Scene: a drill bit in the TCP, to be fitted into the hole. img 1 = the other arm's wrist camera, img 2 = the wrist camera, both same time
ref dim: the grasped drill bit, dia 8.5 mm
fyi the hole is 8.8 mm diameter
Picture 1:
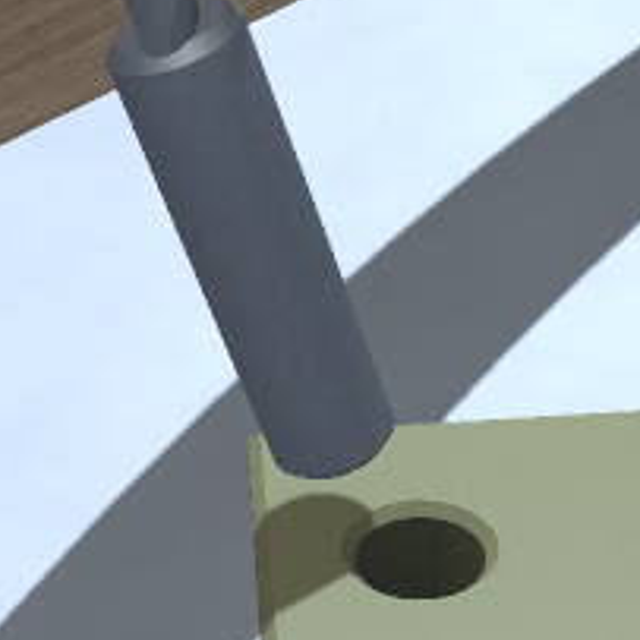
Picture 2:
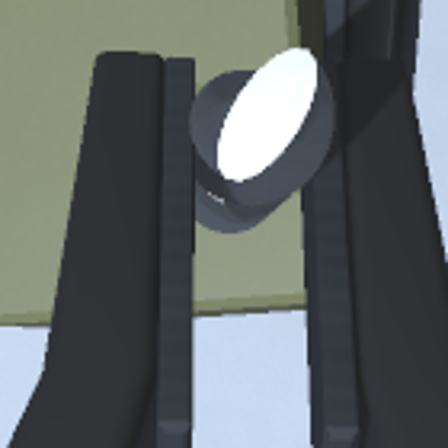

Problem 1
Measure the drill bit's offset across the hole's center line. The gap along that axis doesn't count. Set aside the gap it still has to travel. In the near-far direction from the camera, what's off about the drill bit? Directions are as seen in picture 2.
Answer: It's too near the camera.
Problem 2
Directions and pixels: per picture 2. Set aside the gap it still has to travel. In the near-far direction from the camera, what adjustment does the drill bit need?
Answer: Move it farther from the camera.
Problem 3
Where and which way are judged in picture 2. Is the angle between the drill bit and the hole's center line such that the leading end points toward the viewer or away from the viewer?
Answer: away
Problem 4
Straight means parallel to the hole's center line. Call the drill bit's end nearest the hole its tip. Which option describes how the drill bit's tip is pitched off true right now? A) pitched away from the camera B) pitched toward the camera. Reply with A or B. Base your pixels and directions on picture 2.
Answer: A
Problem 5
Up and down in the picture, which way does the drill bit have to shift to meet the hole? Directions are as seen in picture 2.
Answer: Up
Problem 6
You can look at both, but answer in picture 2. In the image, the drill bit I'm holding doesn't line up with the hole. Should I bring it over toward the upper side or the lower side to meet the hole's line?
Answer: upper
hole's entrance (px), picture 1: (420, 548)
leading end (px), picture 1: (337, 446)
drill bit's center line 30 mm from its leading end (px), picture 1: (177, 46)
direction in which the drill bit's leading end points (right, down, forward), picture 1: [0.29, 0.75, 0.60]
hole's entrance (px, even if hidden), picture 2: (186, 141)
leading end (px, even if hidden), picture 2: (228, 184)
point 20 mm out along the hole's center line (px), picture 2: (118, 120)
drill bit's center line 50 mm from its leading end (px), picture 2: (252, 140)
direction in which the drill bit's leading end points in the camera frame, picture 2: [0.04, 0.19, 0.98]
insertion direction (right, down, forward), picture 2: [0.32, 0.19, 0.93]
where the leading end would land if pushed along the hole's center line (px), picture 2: (244, 188)
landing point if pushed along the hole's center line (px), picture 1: (339, 511)
